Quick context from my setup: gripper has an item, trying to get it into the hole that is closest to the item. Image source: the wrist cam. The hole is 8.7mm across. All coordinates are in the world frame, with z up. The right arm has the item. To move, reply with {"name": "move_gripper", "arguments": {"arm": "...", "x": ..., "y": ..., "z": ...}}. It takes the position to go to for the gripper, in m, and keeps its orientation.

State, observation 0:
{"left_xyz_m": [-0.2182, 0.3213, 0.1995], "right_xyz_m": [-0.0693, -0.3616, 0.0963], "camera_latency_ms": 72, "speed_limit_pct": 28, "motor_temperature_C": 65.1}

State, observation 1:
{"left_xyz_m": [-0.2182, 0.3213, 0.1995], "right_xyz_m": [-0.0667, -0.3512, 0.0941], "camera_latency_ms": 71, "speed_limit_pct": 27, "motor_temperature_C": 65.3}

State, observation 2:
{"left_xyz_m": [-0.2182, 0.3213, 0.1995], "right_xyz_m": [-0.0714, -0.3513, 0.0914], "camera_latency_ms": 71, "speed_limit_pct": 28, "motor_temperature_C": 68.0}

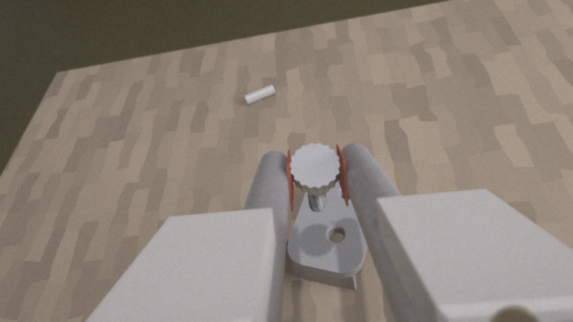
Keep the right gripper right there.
{"name": "move_gripper", "arguments": {"arm": "right", "x": -0.0714, "y": -0.3513, "z": 0.0914}}
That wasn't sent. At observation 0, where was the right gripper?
[-0.0693, -0.3616, 0.0963]
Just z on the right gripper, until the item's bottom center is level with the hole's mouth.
{"name": "move_gripper", "arguments": {"arm": "right", "x": -0.0714, "y": -0.3513, "z": 0.0529}}
